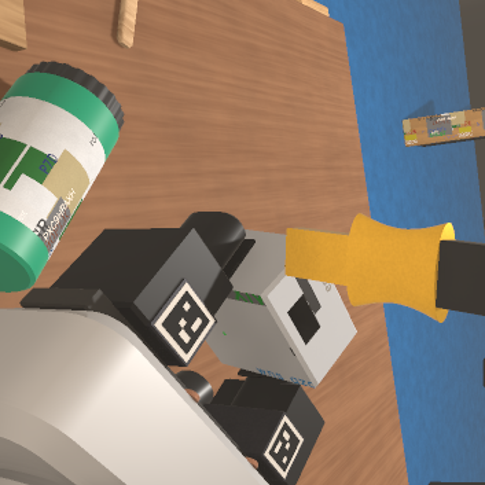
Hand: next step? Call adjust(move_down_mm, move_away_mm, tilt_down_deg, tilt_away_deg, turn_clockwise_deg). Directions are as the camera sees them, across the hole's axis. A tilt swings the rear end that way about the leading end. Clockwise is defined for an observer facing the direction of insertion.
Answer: adjust(19.1, 22.6, 0, 0, -37)
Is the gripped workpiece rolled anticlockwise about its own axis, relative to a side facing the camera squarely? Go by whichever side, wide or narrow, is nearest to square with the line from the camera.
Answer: Yes
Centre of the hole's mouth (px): (304, 319)
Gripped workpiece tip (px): (293, 251)
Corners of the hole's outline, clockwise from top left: (303, 294), (320, 326), (306, 344), (287, 312)
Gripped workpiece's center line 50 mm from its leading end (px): (453, 274)
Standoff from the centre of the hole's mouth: 11.3 mm
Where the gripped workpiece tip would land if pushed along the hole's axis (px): (263, 246)
